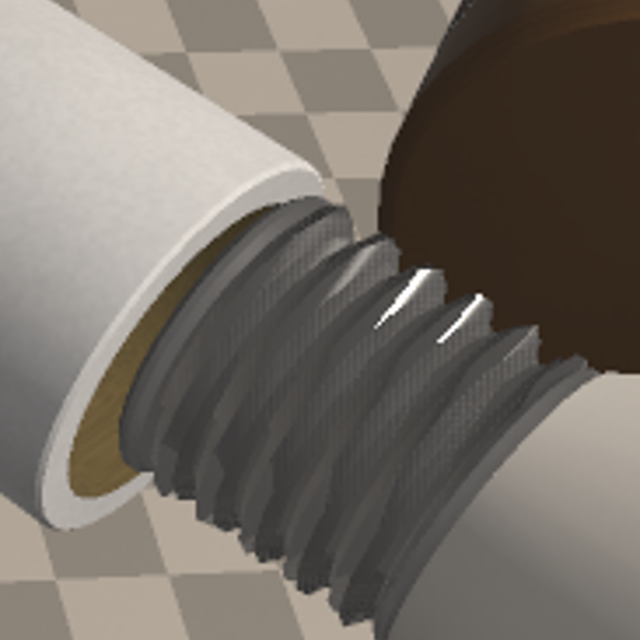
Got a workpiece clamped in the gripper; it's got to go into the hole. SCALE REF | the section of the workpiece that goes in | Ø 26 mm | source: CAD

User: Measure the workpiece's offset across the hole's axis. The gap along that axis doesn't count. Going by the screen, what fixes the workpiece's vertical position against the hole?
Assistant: Bring it lower
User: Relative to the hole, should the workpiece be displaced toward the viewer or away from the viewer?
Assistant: Toward the viewer
